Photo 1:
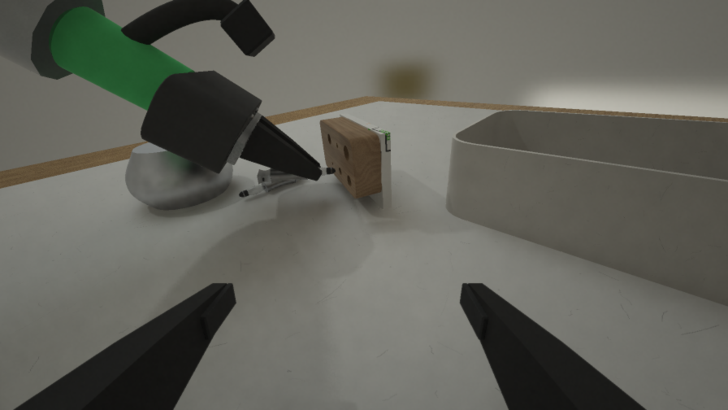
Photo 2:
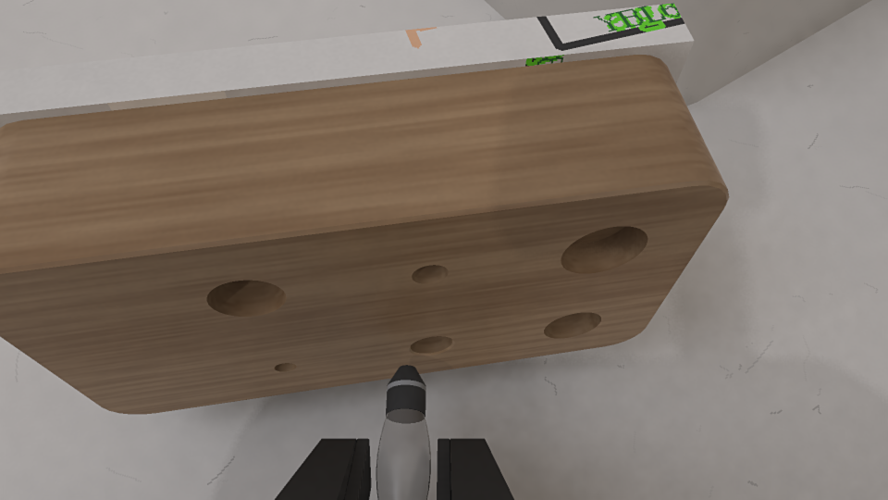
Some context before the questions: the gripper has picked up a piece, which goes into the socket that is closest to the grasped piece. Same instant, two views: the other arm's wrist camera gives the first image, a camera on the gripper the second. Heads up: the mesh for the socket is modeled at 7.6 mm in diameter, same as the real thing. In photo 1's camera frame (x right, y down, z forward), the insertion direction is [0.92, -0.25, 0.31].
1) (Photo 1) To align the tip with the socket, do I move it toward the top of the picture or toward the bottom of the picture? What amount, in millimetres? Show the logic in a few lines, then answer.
Tip at (335, 170), socket at (340, 171)
Gap along the axis ≈ 3.6 mm
Pushed straight in, it lands at (338, 169)
Its miss has a component of 2.2 px toward the top of the picture
Scale that way ≈ 1.03 px/mm
Offset = 2.2 / 1.03 = 2.1 mm
So: 2.1 mm down

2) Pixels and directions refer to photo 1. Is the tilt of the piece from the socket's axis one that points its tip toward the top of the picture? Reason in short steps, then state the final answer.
Tip at (335, 170)
50 mm back along its center line: (282, 174)
If it were straight, that would be at (283, 181)
The difference has a component of 7.0 px toward the top of the picture
At about 1.08 px/mm, that's 7.0 / 1.08 = 6.5 mm
Its back end leans asin(6.5 / 50) = 7° that way, so its tip points toward the bottom of the picture
So: no

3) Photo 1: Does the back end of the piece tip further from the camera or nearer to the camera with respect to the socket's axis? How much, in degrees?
7° further

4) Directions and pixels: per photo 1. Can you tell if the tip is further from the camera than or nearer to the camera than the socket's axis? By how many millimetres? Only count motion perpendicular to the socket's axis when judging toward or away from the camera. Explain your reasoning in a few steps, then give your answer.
Photo 1: tip at (335, 170), socket at (340, 171)
Photo 2: tip at (407, 368), socket at (431, 346)
Let g be the gap along the axis, d the offset away from photo 1's camera, and s the offset downward in photo 1
s ≈ -2.1 mm
In photo 1 it looks 4.6 mm out along the axis: 0.97 g + 0.25 d = 4.6
In photo 2 it looks -4.8 mm across the axis (right is positive): -0.94 d + 0.33 s = -4.8
Solving: g = 3.6 mm, d = 4.4 mm
So: 4.4 mm further
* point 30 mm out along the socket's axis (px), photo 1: (310, 178)
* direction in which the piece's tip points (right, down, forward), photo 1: [0.97, -0.11, 0.21]
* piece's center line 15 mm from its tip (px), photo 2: (404, 455)
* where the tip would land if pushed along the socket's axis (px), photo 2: (404, 349)
